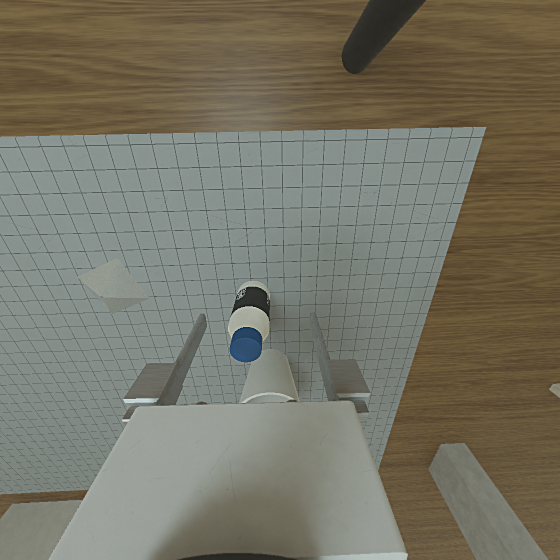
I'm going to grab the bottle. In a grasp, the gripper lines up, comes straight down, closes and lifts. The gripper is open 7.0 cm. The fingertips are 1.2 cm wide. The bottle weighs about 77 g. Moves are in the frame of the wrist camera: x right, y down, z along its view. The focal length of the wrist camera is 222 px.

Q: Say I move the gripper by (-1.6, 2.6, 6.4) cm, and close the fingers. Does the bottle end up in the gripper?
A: Yes
